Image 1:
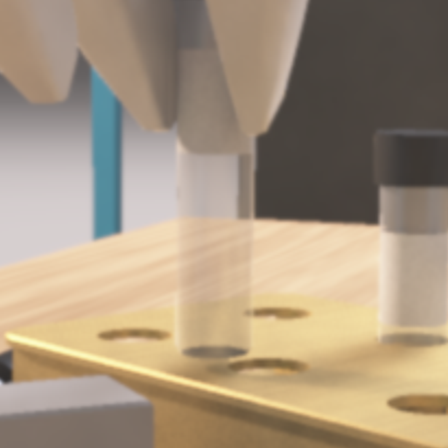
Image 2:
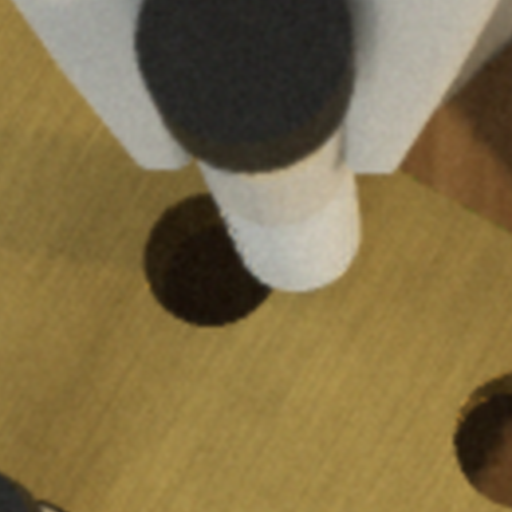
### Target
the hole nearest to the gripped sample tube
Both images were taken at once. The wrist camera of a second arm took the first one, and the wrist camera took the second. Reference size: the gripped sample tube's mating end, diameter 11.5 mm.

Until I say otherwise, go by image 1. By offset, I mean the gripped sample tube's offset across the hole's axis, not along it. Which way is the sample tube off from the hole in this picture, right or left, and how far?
Left, 8.3 mm
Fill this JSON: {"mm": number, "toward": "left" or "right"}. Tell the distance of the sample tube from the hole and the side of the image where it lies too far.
{"mm": 8.3, "toward": "left"}
